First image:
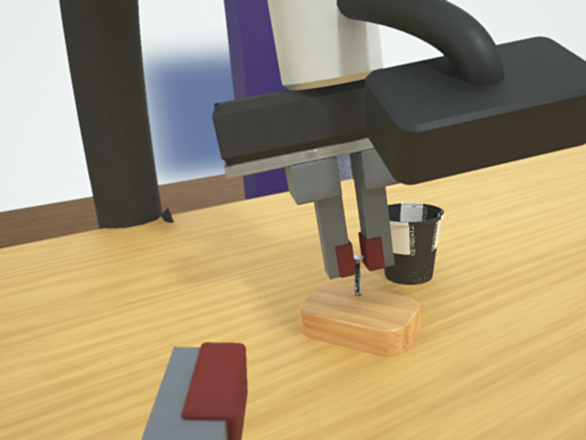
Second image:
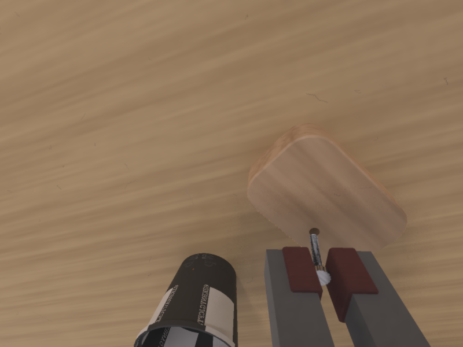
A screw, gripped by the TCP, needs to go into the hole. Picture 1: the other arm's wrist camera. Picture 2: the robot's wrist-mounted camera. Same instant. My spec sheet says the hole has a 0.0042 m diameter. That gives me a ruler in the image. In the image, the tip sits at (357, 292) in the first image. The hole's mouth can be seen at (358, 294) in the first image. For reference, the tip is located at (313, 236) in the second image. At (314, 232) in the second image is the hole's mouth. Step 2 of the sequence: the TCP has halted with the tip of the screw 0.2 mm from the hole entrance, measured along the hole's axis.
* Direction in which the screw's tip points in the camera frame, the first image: [0.03, 0.96, 0.28]
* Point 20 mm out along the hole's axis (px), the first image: (356, 260)
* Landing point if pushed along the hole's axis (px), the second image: (313, 236)
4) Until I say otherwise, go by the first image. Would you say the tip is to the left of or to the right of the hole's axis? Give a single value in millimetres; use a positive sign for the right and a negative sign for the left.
-0.5
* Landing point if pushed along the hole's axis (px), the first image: (357, 293)
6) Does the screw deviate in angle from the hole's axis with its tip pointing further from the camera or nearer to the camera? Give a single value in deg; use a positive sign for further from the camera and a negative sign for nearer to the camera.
-1
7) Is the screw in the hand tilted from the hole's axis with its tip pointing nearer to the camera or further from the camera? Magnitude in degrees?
Nearer, 1°
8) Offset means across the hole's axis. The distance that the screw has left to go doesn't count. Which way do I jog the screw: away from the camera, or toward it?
toward
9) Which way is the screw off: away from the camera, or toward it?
away
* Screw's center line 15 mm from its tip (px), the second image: (317, 264)
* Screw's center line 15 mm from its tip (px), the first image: (357, 267)
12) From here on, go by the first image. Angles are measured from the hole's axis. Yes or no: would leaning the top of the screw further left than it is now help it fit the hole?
yes
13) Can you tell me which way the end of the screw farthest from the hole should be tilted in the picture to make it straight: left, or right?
Left
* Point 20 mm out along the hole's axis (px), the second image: (323, 270)
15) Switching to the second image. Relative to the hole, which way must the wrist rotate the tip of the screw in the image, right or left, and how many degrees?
Left, 3 degrees
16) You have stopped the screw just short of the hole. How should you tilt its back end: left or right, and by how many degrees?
Right, 3°
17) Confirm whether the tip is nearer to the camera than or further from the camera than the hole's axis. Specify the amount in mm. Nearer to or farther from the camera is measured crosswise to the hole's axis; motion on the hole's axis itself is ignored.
Further, 2.1 mm
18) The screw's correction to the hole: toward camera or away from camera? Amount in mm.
Toward camera, 2.1 mm.
